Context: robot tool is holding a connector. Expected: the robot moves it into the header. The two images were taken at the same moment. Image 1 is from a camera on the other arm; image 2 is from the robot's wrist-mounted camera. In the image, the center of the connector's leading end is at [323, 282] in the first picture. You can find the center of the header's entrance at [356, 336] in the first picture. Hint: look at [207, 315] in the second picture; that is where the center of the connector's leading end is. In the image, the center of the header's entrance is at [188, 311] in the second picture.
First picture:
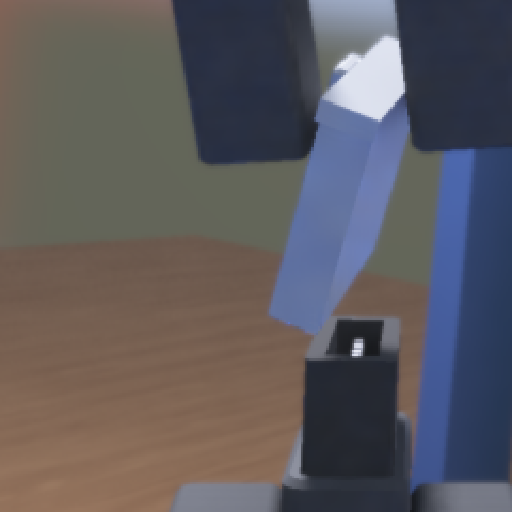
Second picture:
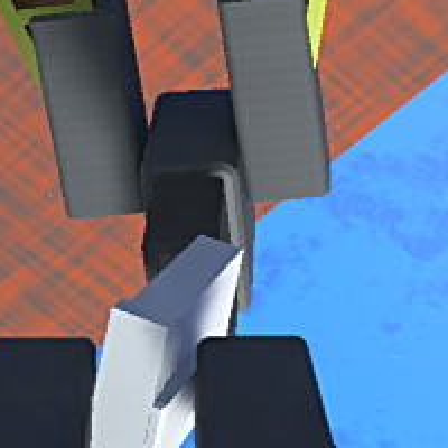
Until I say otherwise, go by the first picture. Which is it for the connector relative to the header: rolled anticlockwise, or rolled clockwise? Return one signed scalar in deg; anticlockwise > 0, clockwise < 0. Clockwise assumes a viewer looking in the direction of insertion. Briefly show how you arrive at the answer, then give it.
Across its leading end, its midline runs from [301, 272] to [346, 291]
Matched to the header, that would run from [299, 275] to [348, 288]
So it's rolled about 13° clockwise
=> -13
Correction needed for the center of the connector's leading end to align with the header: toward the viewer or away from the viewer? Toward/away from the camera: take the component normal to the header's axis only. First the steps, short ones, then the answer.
The first picture: leading end at [323, 282], header at [356, 336]
The second picture: leading end at [207, 315], header at [188, 311]
Let g be the gap along the axis, d the offset away from the first picture's camera, and s the offset to the right in the first picture
s ≈ -3.2 mm
In the first picture it looks 4.5 mm out along the axis: 0.98 g + 0.21 d = 4.5
In the second picture it looks 0.2 mm out along the axis: 0.72 g + 0.68 d + 0.18 s = 0.2
Solving: g = 5.6 mm, d = -4.8 mm
=> away
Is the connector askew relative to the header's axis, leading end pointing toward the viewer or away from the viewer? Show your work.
If it were straight, the connector would be seen about 80° from end-on
It's seen about 55° from end-on
Its rear end leans 80 - 55 = 25° toward the viewer, so its leading end points away from the viewer
=> away
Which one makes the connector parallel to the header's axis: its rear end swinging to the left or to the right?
left
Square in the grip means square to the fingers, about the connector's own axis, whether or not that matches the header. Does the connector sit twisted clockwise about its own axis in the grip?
yes
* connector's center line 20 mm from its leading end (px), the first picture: [379, 85]
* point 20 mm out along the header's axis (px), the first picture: [365, 121]
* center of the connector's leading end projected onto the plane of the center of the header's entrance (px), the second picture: [211, 272]
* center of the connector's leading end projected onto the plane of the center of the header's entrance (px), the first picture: [321, 348]
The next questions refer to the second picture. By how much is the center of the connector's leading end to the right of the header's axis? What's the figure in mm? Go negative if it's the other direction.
+1.9
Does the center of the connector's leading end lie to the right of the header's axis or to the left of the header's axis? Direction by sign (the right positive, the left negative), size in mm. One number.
+1.9
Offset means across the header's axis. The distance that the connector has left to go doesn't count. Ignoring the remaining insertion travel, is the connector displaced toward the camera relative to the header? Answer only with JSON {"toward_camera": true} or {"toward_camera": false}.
{"toward_camera": true}
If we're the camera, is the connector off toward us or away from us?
toward us
